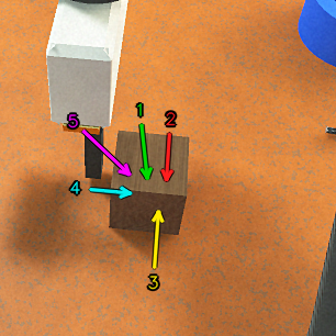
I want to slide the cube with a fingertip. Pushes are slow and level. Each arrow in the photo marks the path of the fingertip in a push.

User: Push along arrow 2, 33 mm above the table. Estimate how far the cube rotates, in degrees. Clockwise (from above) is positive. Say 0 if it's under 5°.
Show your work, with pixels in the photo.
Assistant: The push goes from (169, 134) to (166, 179).
In the photo, it goes mostly down.
The center of mass is at (148, 183). Projected to the push's height, it's at (149, 177).
The push's line passes right of the center of mass.
Pushing down, right of the center of mass, turns it clockwise.
Answer: 21
